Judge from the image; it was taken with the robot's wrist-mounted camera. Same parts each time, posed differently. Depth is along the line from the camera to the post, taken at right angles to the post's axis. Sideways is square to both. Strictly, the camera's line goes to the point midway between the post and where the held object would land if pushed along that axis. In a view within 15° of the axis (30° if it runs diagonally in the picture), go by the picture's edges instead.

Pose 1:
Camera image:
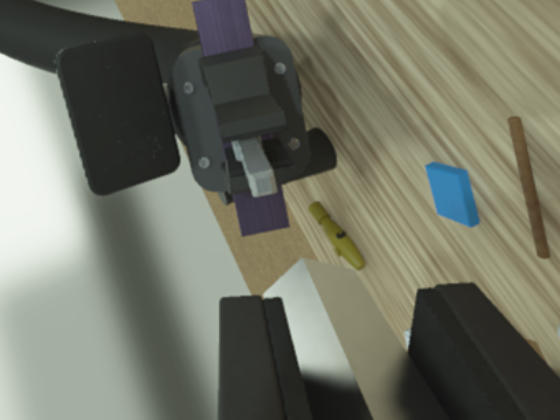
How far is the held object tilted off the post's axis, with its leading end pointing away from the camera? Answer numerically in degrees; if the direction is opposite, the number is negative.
0
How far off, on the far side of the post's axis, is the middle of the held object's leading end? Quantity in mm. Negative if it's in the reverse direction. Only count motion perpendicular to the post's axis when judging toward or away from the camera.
-2
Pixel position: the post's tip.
[263, 185]

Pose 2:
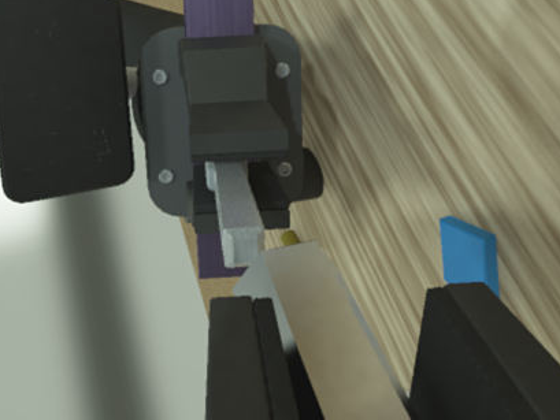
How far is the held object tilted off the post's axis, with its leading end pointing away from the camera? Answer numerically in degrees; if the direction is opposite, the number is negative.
-24
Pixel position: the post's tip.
[245, 251]

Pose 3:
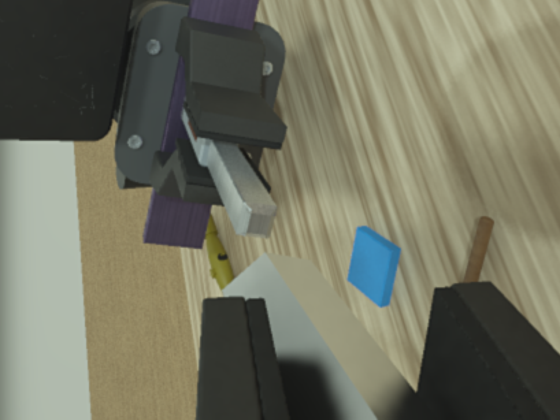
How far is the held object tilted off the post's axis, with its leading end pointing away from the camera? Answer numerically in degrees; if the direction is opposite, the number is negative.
-8
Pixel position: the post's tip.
[258, 224]

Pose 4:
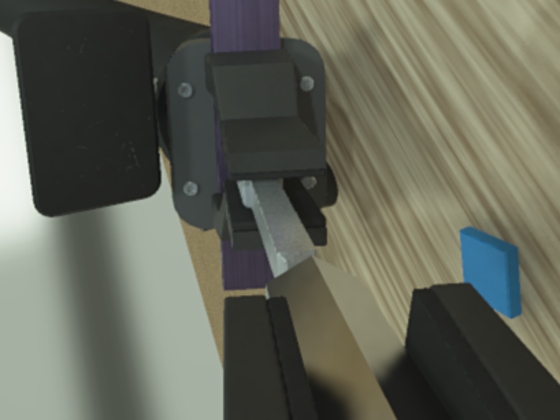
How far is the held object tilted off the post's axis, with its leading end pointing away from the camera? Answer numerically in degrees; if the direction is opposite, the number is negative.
0
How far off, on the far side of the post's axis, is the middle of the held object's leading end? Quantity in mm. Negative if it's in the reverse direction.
0
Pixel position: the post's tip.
[299, 274]

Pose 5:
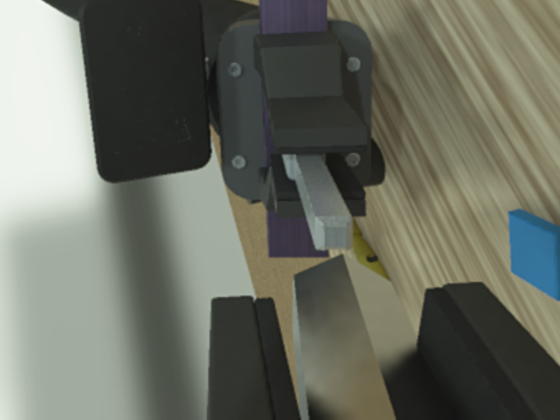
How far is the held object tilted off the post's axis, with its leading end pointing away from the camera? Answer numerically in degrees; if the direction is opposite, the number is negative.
2
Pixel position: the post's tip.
[335, 237]

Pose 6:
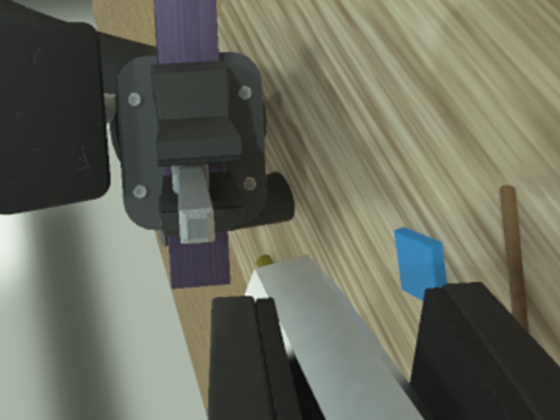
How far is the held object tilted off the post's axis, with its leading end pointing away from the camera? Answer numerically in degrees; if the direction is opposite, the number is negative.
-9
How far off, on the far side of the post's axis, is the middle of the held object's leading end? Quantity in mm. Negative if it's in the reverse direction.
5
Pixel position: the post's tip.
[197, 228]

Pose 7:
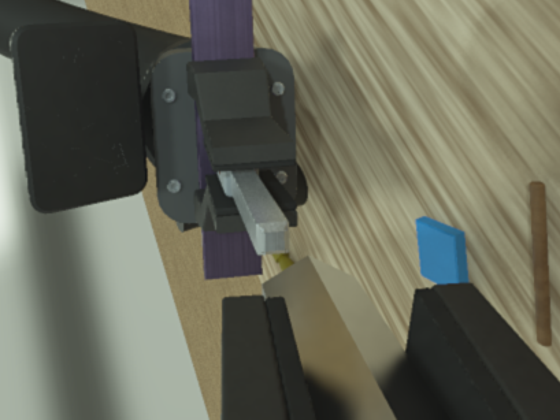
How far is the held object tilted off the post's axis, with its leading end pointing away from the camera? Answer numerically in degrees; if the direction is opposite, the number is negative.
-1
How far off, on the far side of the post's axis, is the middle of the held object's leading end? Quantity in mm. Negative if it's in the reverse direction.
-2
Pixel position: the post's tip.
[274, 241]

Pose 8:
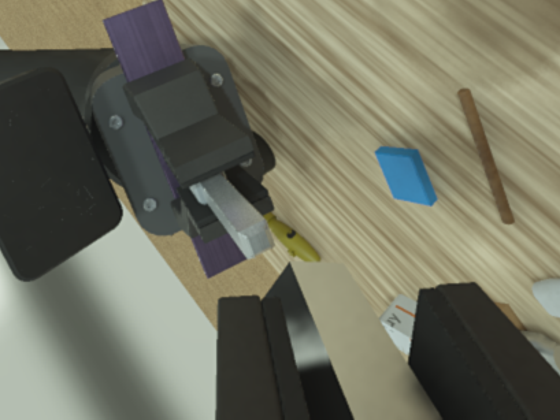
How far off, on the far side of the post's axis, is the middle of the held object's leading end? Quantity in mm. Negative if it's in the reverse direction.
-4
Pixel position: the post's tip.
[259, 242]
